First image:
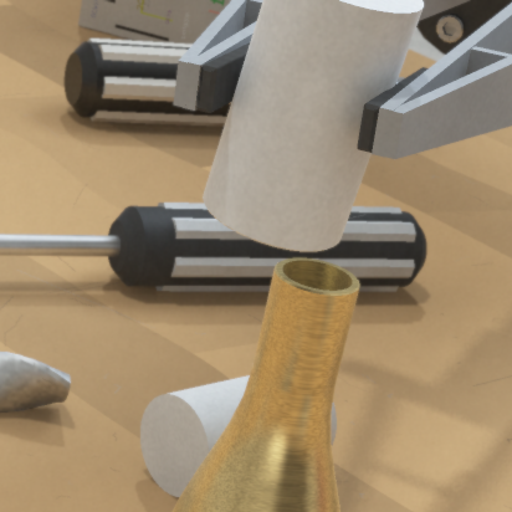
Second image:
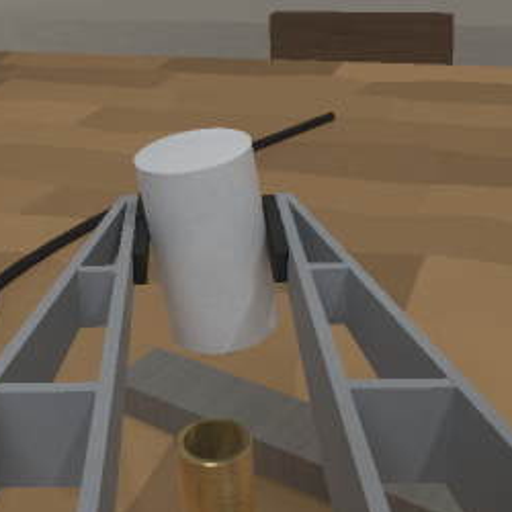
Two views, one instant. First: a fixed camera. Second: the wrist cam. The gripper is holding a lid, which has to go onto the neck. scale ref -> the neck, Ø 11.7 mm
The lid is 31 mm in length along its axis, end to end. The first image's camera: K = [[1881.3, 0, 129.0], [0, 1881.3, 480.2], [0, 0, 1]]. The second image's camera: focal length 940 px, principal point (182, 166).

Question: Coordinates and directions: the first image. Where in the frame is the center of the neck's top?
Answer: (317, 275)

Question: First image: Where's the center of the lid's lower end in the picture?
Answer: (271, 217)

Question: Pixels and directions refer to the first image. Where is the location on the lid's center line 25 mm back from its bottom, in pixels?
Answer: (334, 29)

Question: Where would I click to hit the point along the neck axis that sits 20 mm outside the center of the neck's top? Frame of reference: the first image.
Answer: (350, 133)

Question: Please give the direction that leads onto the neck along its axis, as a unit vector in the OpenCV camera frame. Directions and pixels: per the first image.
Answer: [-0.17, 0.86, 0.48]

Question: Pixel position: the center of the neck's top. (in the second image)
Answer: (214, 439)

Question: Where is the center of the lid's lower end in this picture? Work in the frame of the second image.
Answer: (225, 324)

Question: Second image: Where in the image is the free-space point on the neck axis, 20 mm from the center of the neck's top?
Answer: (205, 325)

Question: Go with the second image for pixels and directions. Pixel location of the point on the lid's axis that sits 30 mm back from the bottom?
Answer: (193, 155)

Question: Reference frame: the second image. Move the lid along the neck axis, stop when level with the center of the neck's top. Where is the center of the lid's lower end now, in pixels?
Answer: (229, 383)

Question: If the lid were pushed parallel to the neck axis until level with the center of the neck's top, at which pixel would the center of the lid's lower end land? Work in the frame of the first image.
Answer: (253, 300)

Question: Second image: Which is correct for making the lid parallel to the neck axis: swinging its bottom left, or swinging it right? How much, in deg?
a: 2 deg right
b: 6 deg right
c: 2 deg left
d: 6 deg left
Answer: d

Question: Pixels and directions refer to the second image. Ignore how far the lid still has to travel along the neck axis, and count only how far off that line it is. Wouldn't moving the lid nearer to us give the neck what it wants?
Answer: Yes

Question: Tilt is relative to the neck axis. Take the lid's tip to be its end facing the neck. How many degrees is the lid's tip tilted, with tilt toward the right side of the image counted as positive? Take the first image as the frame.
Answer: -6°

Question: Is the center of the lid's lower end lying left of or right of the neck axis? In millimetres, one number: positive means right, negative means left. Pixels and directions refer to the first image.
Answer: -7

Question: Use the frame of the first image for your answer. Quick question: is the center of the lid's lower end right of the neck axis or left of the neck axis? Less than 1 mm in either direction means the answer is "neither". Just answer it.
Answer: Left
